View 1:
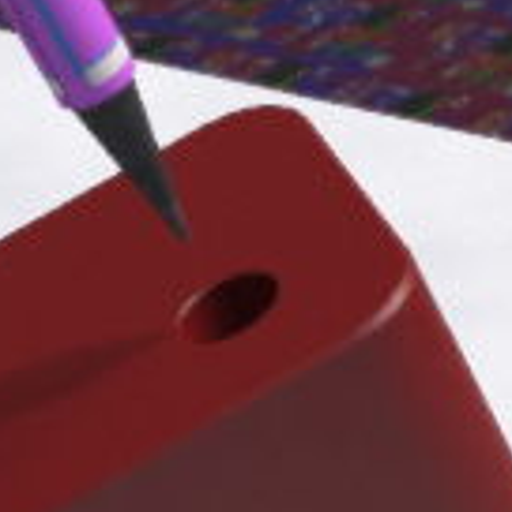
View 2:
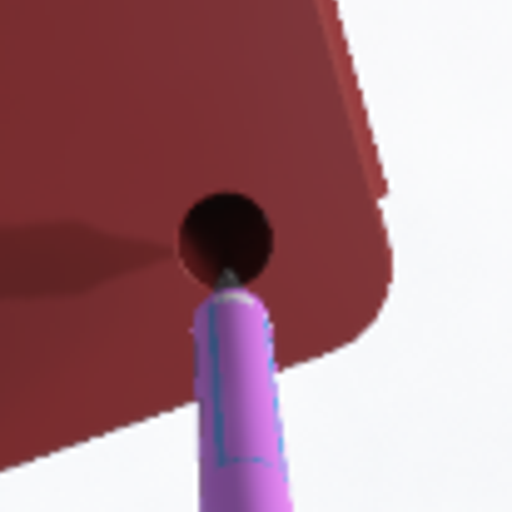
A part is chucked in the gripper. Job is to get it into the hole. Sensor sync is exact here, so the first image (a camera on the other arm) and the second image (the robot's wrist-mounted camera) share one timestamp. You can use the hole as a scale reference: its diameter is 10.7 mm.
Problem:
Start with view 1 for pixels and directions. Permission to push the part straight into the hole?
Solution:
Yes. It's lined up and straight, so guide it straight in.
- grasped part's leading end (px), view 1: (186, 241)
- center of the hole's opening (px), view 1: (227, 307)
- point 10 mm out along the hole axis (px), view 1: (182, 227)
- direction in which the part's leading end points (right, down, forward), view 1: [0.40, 0.74, 0.54]
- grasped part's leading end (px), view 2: (226, 272)
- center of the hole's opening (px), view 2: (224, 242)
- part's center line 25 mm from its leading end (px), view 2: (232, 348)
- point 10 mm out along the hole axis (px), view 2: (227, 269)
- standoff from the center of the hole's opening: 8.8 mm
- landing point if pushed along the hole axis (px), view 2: (224, 248)
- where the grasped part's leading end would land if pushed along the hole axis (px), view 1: (226, 310)
